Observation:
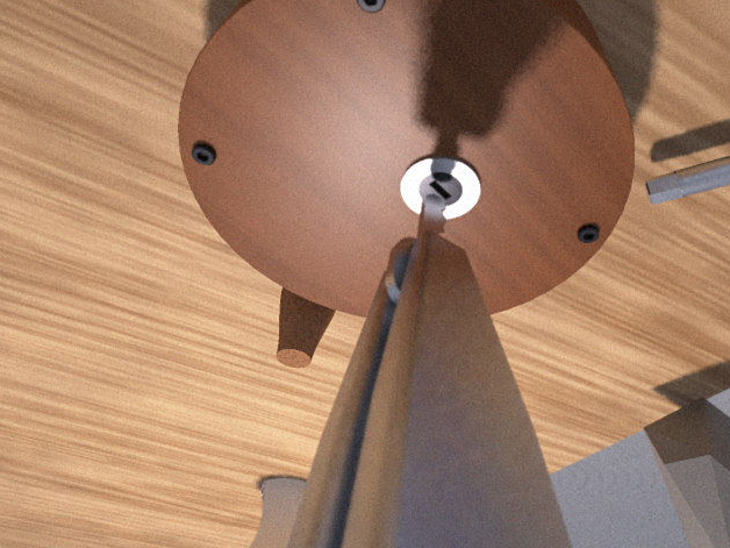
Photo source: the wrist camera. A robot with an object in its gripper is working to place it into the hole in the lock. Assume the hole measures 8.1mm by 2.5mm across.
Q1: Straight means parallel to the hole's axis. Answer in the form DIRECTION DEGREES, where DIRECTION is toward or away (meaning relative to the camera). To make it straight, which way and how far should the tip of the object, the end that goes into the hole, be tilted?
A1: toward 3
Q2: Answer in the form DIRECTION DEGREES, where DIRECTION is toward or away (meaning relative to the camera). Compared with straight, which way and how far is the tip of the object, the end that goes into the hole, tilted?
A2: away 3
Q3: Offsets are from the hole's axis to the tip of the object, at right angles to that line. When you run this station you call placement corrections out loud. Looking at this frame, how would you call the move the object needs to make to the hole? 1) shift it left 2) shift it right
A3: 2
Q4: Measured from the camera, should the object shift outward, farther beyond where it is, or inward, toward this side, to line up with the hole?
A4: Outward
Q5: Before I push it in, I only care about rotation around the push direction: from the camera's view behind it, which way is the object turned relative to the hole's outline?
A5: Counterclockwise
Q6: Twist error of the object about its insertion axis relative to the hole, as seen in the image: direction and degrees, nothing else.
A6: counterclockwise 11°
